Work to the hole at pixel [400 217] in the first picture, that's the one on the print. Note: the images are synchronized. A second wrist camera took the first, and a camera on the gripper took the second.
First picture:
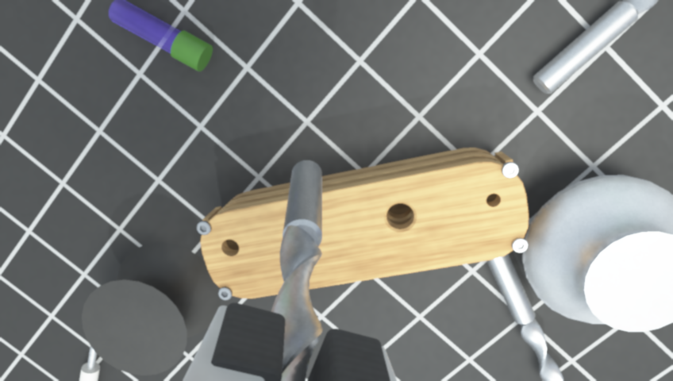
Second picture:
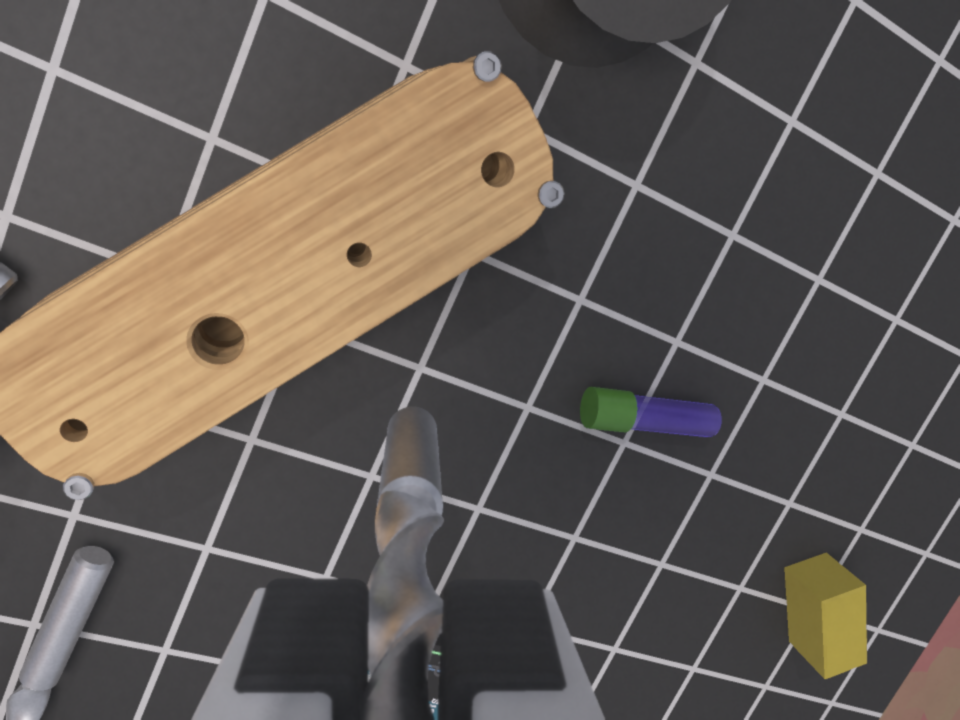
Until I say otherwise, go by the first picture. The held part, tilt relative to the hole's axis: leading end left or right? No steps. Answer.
Left

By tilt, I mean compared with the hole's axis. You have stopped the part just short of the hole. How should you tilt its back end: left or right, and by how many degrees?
Left, 8°

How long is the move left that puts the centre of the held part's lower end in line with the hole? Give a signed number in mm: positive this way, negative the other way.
-39

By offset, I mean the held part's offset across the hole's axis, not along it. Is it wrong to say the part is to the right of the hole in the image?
Yes

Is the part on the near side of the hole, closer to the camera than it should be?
Yes

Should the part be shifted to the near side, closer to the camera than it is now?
No

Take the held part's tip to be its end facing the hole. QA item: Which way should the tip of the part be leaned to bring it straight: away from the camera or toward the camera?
The tip should be leaned 8° away from the camera.
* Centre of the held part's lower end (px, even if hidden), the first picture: [307, 172]
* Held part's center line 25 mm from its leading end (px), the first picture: [304, 204]
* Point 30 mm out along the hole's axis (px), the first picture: [404, 244]
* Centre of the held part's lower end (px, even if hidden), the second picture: [412, 428]
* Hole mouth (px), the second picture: [217, 341]
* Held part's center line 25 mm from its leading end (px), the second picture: [411, 467]
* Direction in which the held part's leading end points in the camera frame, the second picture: [-0.08, -0.20, 0.98]
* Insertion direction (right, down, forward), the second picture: [-0.24, -0.31, 0.92]
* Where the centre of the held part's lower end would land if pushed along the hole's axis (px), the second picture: [394, 384]
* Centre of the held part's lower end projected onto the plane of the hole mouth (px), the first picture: [317, 156]
